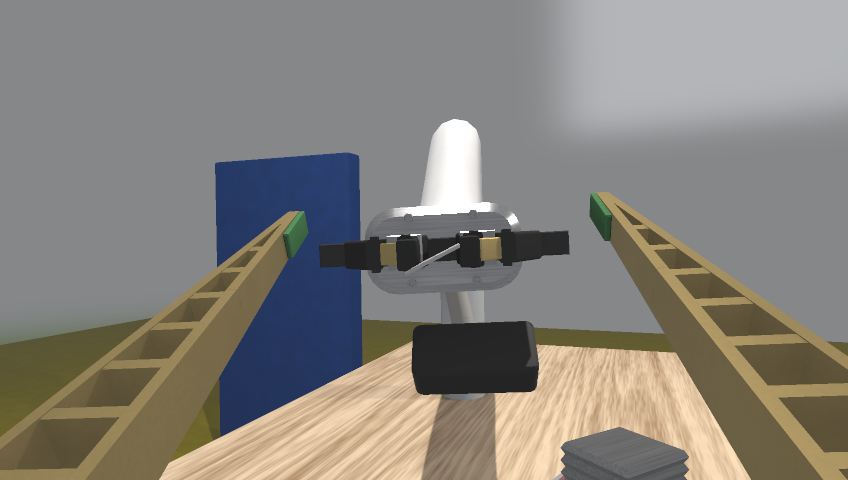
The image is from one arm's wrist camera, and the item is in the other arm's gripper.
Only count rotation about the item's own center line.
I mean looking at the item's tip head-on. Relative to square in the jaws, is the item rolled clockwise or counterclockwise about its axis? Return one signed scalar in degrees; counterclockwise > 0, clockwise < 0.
24.3
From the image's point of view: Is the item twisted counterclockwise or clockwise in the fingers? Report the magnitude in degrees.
counterclockwise, 24.3°
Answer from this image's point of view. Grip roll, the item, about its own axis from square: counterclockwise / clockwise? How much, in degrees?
counterclockwise, 24.3°
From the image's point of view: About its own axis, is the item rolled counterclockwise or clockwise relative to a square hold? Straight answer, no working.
counterclockwise
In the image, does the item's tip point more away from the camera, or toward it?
toward
